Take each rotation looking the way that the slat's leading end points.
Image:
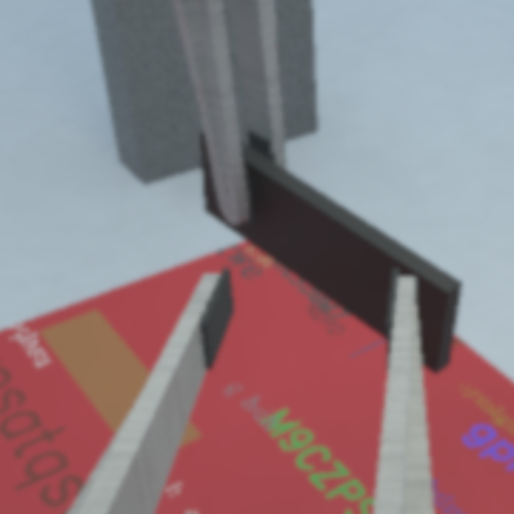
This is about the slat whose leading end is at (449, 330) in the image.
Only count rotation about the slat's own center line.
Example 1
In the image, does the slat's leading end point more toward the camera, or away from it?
toward
